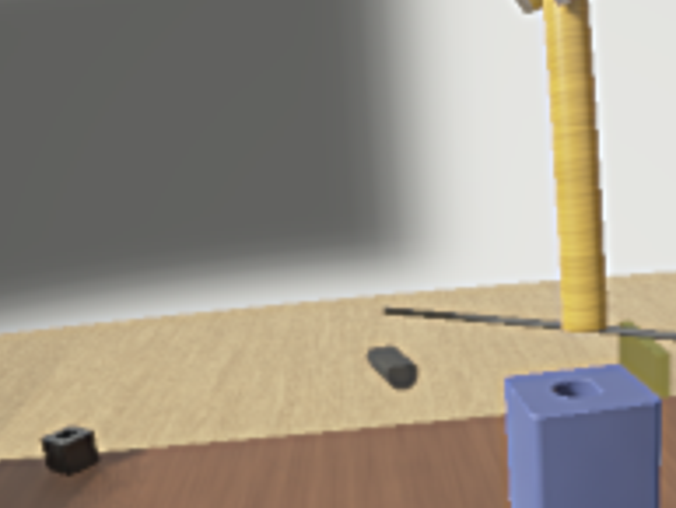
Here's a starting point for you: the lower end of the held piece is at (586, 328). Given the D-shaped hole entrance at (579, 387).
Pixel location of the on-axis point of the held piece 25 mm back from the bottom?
(579, 183)
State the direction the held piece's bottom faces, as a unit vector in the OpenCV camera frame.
[0.07, 0.97, 0.21]
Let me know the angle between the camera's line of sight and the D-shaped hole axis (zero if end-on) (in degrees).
71.4
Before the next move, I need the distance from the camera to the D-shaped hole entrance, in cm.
16.1 cm
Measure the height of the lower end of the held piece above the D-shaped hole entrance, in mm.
11
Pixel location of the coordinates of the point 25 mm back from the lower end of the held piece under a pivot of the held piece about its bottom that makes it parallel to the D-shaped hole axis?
(582, 184)
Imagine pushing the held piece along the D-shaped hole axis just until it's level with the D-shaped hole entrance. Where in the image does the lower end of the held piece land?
(588, 389)
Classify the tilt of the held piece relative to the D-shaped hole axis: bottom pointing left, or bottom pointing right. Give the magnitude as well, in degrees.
1.1° right
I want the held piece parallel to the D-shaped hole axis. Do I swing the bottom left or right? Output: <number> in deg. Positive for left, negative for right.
1.1
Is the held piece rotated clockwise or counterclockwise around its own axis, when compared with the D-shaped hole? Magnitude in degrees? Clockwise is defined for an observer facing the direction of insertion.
Can't tell exactly from this view: probably between 18.0° clockwise and 17.0° counterclockwise. I'd look again from closer, or from another side.
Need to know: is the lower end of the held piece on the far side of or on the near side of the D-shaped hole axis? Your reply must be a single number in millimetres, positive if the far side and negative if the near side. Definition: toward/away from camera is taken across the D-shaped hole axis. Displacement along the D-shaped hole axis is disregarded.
-1
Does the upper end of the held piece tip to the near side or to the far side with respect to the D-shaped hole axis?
Far side
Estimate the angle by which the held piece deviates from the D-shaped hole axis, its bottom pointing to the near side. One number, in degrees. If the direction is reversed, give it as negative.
4.6
